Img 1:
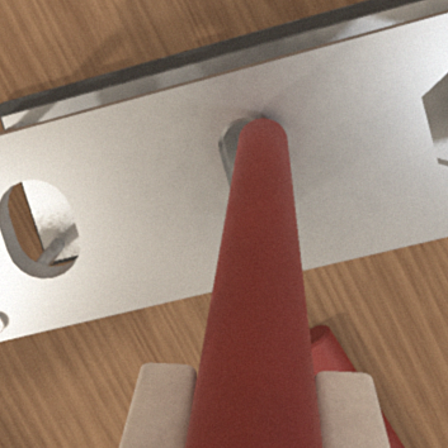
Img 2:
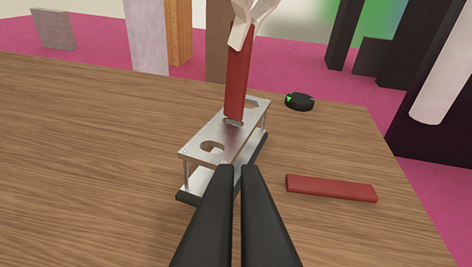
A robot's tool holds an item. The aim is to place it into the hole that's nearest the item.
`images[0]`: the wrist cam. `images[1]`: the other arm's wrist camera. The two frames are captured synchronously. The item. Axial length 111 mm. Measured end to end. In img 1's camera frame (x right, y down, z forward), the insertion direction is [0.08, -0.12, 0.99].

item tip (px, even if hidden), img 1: [262, 172]
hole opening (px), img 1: [255, 174]
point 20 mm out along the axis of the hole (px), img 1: [255, 200]
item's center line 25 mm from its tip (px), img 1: [261, 210]
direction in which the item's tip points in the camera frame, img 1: [0.10, -0.15, 0.98]
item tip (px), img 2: [232, 117]
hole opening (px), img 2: [232, 121]
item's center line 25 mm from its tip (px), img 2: [234, 99]
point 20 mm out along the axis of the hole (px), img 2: [234, 107]
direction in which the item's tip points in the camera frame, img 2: [-0.10, 0.81, 0.57]
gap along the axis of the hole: 5.5 mm
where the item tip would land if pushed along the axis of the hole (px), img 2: [232, 120]
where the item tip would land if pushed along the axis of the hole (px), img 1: [262, 166]
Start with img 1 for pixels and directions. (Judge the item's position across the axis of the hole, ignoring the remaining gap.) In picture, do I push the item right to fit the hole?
No
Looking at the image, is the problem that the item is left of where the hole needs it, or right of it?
It's right of it.
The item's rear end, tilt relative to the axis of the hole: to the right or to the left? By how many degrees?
left, 1°
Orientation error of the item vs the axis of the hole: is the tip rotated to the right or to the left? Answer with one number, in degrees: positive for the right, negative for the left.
1
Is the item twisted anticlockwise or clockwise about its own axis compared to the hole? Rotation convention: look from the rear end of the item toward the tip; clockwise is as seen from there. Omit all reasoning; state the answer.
clockwise
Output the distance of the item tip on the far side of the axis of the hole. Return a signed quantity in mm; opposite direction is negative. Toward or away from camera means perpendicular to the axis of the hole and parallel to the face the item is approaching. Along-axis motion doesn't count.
-2.3
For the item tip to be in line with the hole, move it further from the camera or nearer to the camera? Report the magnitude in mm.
further, 2.3 mm
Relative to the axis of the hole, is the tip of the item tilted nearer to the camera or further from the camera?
nearer
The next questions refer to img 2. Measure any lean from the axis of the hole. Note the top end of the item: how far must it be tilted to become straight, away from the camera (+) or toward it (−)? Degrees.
2°
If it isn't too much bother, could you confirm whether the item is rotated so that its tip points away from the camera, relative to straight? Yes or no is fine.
Yes
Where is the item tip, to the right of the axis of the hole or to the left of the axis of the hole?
left
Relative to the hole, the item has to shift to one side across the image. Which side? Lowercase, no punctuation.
right
